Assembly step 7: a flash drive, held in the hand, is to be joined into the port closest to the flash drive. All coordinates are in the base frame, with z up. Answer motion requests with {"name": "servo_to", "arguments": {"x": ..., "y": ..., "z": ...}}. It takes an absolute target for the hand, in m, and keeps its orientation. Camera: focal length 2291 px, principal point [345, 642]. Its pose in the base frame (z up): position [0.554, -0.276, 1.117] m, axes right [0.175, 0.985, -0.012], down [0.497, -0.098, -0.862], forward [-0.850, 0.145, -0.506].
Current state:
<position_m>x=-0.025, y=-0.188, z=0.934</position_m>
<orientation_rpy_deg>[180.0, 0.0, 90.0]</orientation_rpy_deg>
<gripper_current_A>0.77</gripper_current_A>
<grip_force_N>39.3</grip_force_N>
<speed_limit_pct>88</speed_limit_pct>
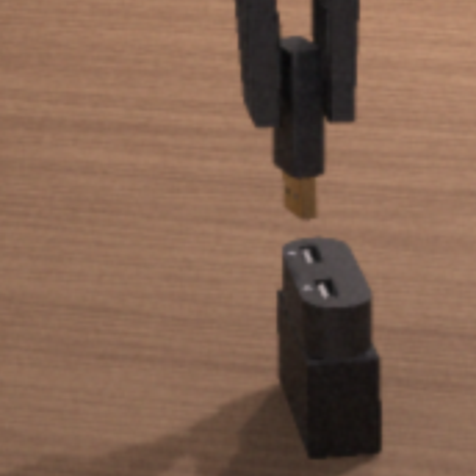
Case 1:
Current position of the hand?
x=-0.025, y=-0.188, z=0.934

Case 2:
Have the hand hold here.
{"name": "servo_to", "arguments": {"x": -0.025, "y": -0.188, "z": 0.934}}
